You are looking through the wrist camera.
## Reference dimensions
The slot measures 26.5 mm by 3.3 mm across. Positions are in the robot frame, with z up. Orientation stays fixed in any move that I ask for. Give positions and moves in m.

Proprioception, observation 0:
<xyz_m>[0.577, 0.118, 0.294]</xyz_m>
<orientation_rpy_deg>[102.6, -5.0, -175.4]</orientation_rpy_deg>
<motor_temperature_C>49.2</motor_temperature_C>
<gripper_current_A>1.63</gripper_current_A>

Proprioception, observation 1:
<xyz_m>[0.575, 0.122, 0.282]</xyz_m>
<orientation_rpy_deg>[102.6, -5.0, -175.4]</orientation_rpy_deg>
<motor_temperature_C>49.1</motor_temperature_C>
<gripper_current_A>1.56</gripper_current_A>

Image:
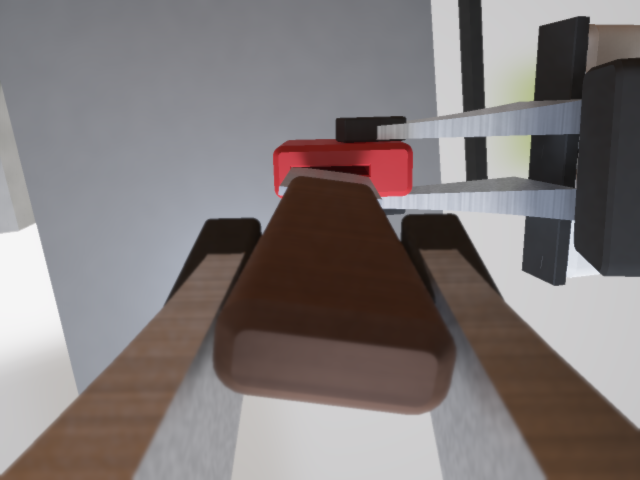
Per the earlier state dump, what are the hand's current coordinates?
[0.575, 0.122, 0.282]

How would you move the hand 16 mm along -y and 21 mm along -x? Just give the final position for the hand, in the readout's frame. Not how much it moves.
[0.554, 0.106, 0.282]
